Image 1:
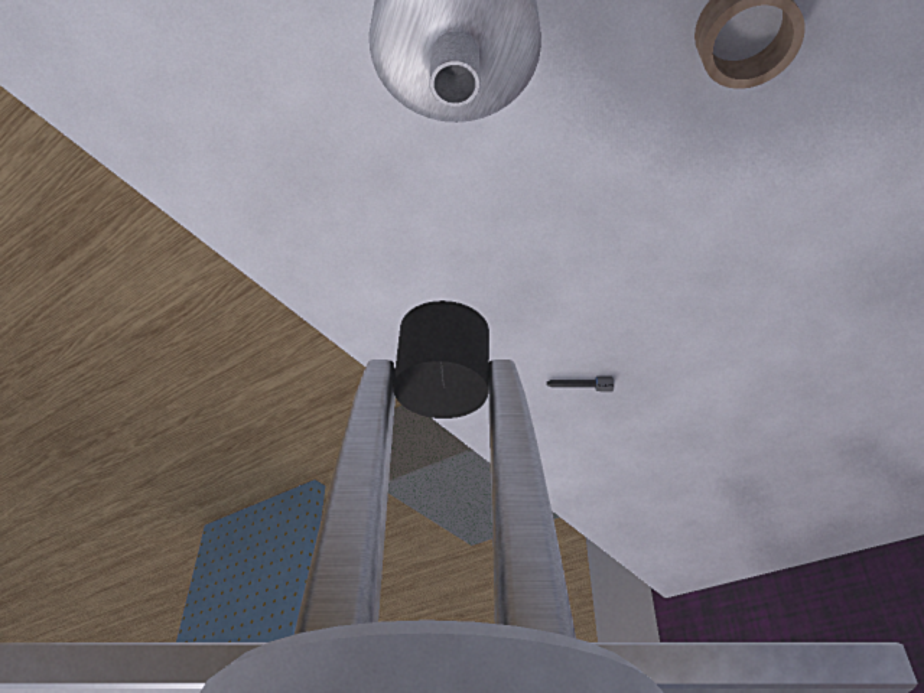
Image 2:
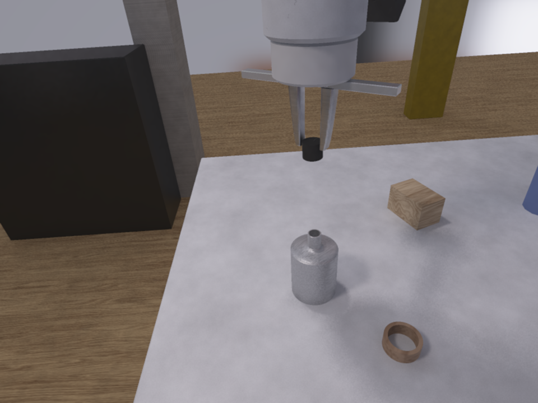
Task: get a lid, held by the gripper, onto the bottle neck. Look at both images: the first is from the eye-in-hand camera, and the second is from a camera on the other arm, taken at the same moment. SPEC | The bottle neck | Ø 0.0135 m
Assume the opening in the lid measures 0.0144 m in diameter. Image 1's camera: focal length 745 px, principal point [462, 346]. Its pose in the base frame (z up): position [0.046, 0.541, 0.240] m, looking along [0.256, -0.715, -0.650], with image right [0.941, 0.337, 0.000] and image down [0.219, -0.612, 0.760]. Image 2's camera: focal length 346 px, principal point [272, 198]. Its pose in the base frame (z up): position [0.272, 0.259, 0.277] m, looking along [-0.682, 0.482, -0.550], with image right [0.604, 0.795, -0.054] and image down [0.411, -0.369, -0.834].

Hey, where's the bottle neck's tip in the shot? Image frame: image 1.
[454, 84]

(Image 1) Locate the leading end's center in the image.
[444, 330]

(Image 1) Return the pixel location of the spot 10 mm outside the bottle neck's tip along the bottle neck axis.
[454, 105]

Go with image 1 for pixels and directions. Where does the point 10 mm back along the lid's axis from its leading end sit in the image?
[442, 371]

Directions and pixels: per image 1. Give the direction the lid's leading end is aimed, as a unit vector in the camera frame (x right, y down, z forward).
[0.04, -0.76, 0.65]

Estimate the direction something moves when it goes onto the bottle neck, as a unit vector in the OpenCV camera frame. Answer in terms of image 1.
[0.00, -0.76, 0.65]

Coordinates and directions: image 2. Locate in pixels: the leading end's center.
[312, 157]

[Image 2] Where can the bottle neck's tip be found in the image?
[314, 233]

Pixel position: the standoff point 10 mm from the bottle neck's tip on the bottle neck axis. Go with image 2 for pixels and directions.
[314, 225]

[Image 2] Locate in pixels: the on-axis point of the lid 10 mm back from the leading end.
[312, 146]

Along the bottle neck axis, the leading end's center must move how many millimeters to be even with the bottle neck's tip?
84.2 mm

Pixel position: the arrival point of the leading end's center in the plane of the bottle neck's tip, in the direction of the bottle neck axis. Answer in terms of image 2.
[311, 234]

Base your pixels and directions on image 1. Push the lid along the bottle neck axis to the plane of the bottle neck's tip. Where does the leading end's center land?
[449, 94]

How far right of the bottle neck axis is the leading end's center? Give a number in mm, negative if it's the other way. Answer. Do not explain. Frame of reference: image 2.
-2.6

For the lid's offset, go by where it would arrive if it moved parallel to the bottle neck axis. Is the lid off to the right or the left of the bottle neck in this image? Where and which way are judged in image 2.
The left

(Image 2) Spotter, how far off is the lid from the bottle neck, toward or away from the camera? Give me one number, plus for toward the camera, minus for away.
+2.0 mm

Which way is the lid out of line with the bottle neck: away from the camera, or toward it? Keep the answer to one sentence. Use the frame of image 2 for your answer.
It is out of line toward the camera.

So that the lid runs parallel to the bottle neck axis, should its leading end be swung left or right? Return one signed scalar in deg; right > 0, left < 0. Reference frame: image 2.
-2

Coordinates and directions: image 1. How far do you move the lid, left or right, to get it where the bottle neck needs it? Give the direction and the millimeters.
1.3 mm right

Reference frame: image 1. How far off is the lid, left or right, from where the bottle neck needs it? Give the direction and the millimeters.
1.3 mm left

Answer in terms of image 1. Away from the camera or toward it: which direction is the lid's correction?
Toward the camera.

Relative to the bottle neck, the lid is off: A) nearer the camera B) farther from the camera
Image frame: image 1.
B
